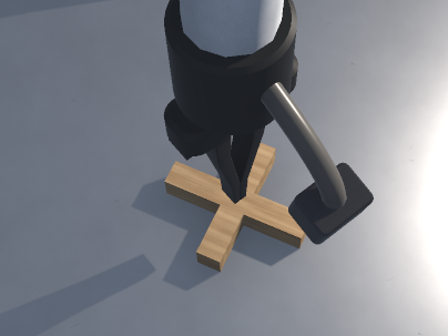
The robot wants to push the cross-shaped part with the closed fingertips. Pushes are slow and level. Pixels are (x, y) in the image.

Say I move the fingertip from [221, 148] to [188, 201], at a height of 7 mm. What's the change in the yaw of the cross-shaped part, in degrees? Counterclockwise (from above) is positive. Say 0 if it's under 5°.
27
